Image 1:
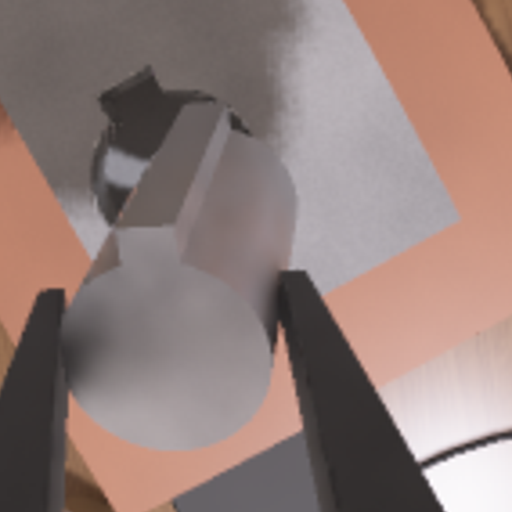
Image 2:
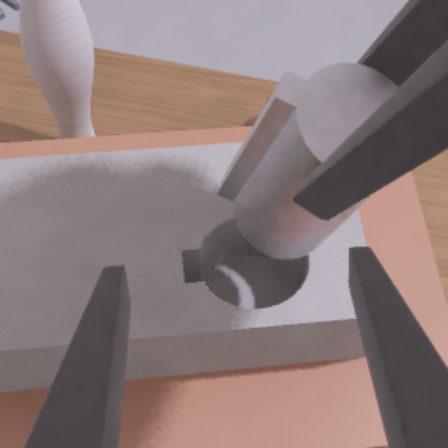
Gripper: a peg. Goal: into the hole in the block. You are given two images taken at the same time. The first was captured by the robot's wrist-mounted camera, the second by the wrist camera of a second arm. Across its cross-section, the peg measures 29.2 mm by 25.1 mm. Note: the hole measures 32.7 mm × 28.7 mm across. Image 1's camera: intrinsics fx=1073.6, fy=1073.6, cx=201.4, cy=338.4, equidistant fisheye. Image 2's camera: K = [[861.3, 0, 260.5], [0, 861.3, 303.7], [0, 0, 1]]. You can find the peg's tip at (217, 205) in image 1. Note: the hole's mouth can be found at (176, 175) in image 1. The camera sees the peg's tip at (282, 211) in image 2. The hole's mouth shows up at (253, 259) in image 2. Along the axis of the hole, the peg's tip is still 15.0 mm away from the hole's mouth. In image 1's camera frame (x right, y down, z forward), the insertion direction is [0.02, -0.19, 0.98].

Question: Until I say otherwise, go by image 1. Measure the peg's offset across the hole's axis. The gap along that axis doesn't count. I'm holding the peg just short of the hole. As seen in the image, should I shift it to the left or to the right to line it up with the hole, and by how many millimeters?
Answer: To the left, 7.0 mm
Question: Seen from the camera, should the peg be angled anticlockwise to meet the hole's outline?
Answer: Yes
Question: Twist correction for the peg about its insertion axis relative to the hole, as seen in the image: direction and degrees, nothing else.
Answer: counterclockwise 25°
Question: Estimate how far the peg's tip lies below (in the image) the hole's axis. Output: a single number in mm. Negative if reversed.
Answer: 4.1
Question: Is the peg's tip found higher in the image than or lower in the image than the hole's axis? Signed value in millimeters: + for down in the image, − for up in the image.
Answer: 4.1
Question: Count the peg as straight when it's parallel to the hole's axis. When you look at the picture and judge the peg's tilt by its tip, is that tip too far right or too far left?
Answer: The tip is too far right.
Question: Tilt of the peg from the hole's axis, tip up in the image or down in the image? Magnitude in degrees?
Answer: 18° up
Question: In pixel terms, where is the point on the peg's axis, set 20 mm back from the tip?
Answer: (198, 257)
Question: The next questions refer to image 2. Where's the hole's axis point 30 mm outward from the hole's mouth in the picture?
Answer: (258, 190)
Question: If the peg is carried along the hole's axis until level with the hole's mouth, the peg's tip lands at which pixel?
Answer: (278, 244)
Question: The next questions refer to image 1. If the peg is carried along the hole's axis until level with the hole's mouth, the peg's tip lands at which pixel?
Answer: (217, 199)
